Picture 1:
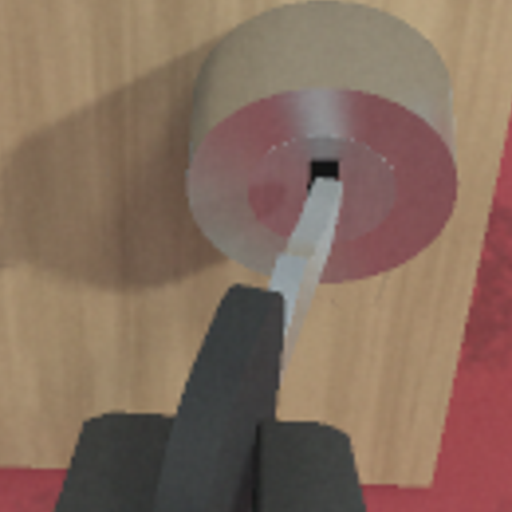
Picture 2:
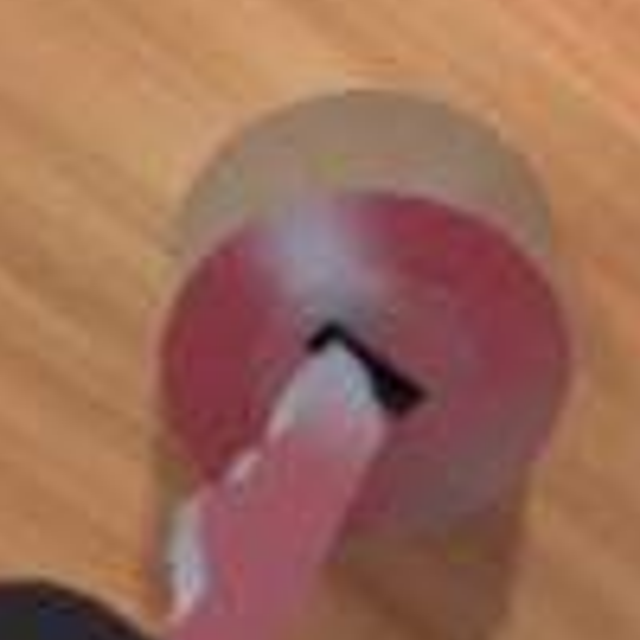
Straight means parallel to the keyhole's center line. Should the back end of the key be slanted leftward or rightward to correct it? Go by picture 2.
It should be slanted rightward.

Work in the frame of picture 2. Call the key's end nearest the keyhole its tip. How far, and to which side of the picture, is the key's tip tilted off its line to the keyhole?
16.9° to the right

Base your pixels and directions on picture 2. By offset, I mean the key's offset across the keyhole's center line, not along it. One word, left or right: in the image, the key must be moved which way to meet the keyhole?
right

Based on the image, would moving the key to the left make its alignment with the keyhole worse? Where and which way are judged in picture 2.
Yes

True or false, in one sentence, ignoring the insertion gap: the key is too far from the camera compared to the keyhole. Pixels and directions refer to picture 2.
False, it is not too far from the camera.
